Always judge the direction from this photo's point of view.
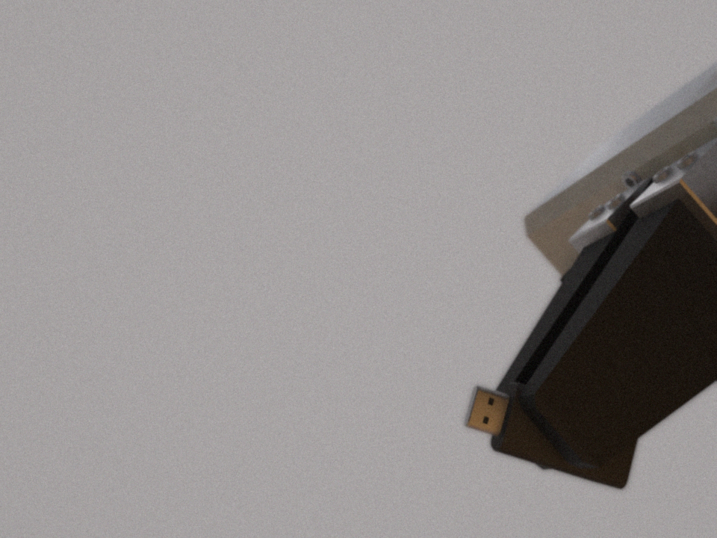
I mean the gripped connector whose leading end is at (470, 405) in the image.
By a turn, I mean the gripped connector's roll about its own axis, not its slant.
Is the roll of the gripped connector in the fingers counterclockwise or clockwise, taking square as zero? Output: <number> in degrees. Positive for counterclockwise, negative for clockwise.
-9
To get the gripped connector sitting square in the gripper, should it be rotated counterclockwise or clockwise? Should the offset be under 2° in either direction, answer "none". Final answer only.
counterclockwise
